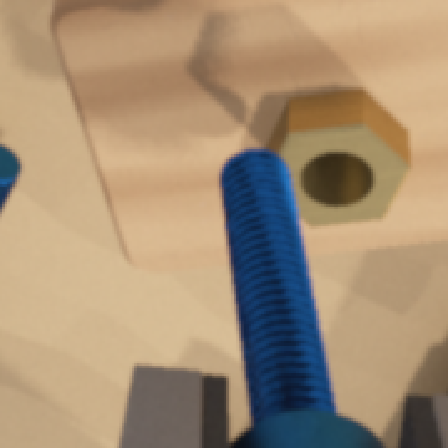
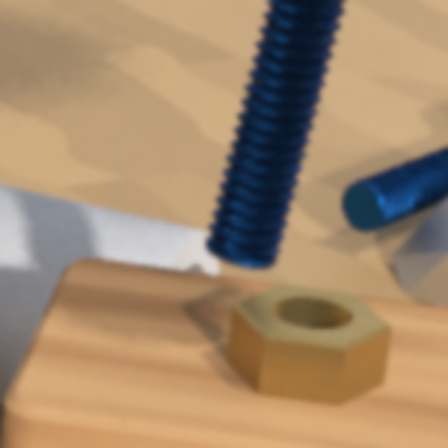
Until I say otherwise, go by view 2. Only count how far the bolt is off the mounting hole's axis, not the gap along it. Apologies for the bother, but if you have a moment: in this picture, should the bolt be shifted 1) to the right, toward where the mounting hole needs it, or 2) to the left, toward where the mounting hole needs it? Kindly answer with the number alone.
1
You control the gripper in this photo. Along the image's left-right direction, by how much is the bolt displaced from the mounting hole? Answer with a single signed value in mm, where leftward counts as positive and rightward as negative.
+8.1 mm
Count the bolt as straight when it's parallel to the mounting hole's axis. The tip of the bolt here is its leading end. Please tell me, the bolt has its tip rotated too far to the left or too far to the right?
Too far to the left.
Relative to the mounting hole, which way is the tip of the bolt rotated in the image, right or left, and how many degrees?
Left, 8 degrees
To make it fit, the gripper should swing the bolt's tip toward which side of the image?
Right
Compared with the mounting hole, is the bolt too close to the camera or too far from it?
Too far
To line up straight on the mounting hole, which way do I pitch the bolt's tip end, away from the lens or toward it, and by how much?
Away from the lens, 4°
